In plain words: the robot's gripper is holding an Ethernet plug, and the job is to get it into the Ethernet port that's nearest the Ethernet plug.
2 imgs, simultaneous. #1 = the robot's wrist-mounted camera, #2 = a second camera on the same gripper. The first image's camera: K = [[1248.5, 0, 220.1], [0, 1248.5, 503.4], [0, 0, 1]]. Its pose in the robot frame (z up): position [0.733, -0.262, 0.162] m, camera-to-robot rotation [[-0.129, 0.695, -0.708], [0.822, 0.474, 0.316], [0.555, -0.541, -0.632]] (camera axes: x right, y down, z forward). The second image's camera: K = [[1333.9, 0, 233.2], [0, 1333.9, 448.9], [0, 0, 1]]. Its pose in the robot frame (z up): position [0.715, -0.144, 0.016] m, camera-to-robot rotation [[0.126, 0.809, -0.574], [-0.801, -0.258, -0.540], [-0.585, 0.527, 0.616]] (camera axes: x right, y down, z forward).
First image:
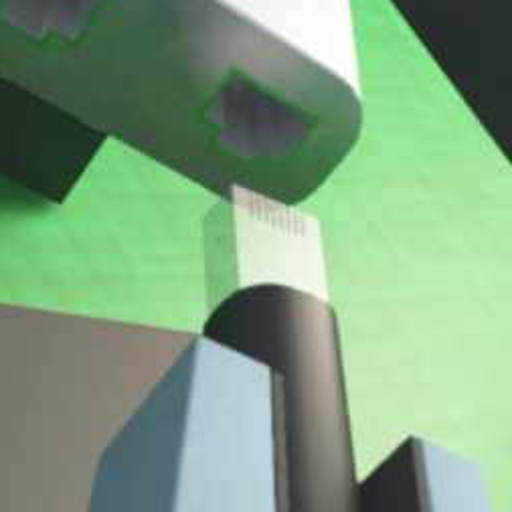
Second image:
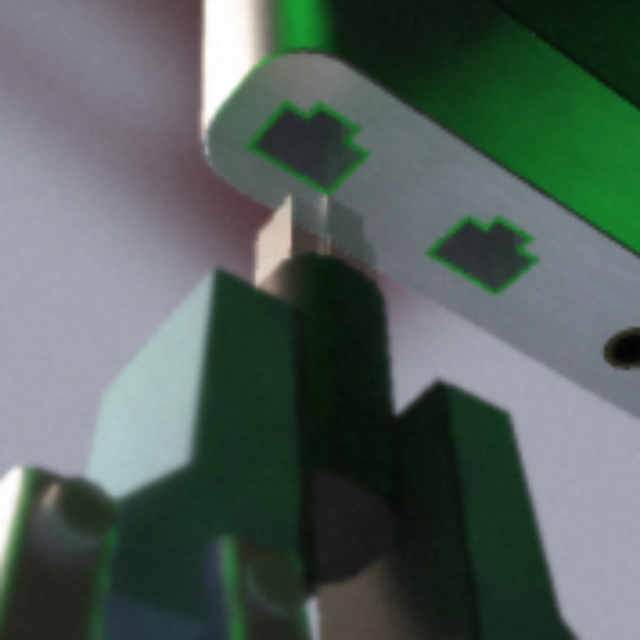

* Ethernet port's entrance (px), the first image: [258, 118]
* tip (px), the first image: [259, 217]
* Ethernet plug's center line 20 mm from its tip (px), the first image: [272, 360]
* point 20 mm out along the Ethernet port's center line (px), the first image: [261, 217]
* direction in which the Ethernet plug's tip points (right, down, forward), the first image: [-0.05, -0.87, 0.49]
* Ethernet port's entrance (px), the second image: [308, 149]
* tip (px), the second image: [316, 240]
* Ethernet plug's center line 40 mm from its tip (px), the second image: [317, 457]
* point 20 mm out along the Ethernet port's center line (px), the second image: [314, 257]
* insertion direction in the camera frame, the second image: [0.00, -0.76, 0.65]
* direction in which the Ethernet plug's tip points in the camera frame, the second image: [0.05, -0.62, 0.79]
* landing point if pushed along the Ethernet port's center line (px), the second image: [310, 142]
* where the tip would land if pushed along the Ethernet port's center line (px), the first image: [256, 127]
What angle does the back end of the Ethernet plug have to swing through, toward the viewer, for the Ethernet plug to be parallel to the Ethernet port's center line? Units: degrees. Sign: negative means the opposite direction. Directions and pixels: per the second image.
-11
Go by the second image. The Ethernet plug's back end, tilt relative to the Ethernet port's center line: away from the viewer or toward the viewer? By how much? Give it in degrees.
toward, 11°
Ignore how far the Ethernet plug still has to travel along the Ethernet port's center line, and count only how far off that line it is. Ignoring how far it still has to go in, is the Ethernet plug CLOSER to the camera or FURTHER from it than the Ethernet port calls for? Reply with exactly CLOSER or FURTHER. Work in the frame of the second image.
CLOSER
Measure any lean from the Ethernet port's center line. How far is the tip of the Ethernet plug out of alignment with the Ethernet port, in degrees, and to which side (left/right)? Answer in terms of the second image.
2 degrees, right
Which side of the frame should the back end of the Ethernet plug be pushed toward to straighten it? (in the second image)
Right
